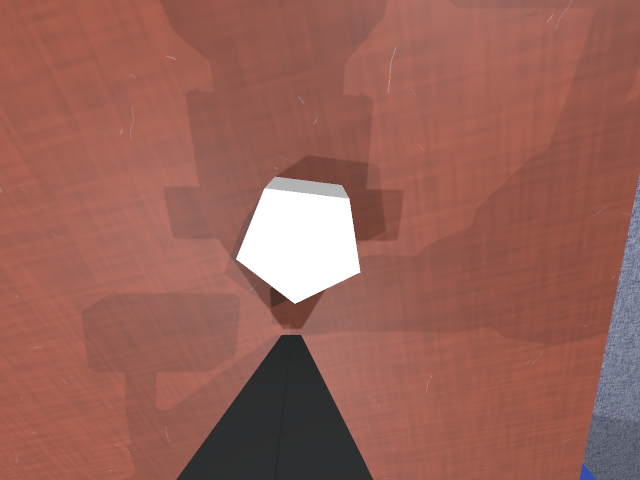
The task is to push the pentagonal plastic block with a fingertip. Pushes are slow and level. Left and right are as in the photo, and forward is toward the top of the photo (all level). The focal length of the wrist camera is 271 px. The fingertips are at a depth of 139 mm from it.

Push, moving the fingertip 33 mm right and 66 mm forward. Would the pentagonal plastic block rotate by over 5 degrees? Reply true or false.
true
